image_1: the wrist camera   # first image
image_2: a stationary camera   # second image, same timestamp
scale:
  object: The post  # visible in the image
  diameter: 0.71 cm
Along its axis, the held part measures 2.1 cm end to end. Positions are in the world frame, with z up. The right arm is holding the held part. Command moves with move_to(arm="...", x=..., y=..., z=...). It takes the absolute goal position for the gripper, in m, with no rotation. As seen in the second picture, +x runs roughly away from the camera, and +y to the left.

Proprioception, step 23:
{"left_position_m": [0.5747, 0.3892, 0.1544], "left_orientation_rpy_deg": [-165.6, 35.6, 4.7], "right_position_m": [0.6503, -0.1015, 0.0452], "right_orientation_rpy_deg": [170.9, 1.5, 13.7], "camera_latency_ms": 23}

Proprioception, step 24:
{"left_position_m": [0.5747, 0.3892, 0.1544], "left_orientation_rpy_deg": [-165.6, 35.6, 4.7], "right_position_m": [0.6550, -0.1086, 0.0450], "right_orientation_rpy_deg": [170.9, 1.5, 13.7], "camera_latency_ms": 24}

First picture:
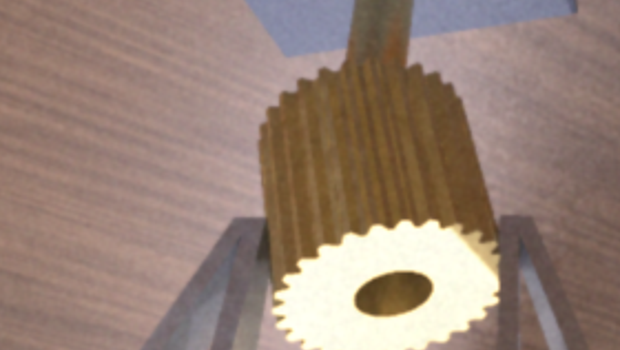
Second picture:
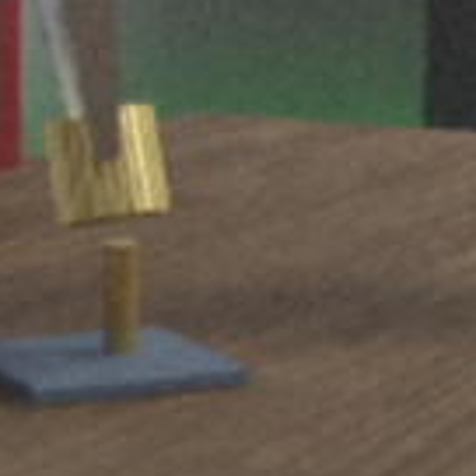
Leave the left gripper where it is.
move_to(arm="left", x=0.5747, y=0.3892, z=0.1544)

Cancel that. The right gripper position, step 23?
[0.6503, -0.1015, 0.0452]
